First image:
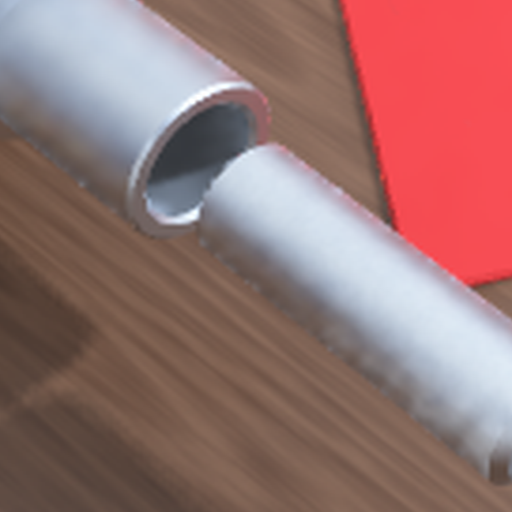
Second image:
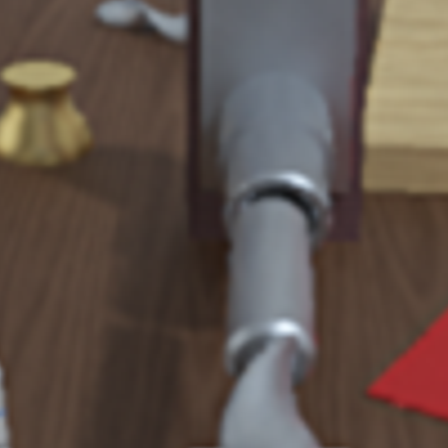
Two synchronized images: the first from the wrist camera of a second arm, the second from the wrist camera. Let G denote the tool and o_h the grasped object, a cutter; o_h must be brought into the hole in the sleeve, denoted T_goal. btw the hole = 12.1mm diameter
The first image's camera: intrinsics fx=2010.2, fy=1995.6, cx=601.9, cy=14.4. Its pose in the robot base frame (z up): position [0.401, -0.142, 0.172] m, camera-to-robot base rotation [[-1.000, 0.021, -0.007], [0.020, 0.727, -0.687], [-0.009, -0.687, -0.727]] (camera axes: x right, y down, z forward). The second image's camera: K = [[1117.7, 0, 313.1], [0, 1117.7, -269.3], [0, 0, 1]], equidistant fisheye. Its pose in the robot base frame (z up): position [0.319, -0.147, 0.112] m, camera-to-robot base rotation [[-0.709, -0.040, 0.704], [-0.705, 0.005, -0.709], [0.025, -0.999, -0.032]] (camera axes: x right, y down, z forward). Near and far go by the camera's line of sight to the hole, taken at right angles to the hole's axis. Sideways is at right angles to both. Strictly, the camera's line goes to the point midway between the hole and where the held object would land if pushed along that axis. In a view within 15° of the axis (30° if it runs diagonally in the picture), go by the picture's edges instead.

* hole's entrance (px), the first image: (203, 163)
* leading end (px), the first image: (237, 191)
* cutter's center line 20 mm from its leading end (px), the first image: (393, 314)
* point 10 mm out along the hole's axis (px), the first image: (276, 220)
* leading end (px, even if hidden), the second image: (270, 227)
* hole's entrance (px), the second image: (277, 222)
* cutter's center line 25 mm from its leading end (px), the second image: (270, 310)
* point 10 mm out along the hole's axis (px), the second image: (278, 251)
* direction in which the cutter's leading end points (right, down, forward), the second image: [-0.03, -0.03, 1.00]
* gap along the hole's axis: 7 mm
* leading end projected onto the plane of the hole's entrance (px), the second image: (270, 209)
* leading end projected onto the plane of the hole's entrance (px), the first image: (189, 153)
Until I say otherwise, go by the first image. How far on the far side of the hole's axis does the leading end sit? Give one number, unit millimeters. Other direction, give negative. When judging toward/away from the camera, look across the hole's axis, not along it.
-3
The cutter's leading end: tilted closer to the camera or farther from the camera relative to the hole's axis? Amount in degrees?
0 degrees
